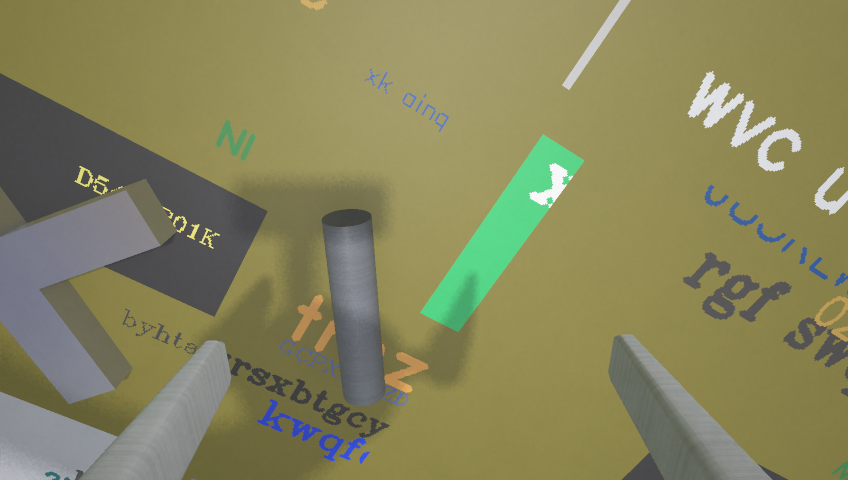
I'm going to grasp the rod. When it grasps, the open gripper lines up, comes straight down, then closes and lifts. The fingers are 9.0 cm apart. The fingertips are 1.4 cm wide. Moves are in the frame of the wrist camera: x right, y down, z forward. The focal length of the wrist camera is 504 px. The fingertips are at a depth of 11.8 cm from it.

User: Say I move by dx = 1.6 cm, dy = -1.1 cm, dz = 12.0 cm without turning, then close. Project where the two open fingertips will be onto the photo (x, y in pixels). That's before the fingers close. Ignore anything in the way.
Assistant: (360, 276) and (550, 273)

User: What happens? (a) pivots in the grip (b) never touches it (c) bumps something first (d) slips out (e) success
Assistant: c

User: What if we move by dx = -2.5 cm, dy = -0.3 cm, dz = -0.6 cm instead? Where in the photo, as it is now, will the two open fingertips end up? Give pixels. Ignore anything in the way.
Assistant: (107, 352) and (509, 346)

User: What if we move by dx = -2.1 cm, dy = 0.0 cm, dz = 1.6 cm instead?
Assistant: (170, 346) and (509, 341)
